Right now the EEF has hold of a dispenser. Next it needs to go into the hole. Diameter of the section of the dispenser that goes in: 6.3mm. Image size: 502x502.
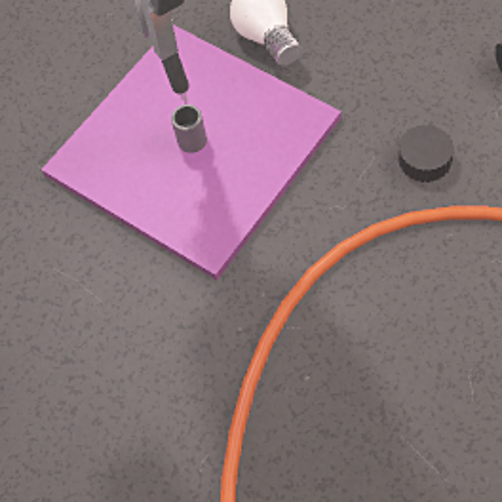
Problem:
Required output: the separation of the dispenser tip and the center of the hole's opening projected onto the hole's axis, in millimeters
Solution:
6.7 mm
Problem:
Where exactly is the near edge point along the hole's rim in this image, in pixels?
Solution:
(188, 126)
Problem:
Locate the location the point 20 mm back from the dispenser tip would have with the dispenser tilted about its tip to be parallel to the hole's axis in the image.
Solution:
(181, 82)
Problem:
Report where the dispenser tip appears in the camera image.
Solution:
(187, 104)
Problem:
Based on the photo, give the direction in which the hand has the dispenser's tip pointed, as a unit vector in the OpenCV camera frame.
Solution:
[0.11, 0.49, 0.86]
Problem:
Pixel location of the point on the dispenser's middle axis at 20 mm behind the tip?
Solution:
(179, 83)
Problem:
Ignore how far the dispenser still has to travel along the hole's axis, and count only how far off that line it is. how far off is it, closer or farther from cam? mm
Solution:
farther, 2.8 mm
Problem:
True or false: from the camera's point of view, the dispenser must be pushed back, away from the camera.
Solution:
False
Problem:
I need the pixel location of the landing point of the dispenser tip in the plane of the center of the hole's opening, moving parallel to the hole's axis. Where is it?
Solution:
(188, 111)
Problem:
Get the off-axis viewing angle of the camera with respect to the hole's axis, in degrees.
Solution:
35°
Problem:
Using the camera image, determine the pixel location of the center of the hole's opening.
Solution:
(186, 116)
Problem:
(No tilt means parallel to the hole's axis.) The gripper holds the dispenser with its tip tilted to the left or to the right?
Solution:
The tip is tilted to the right.
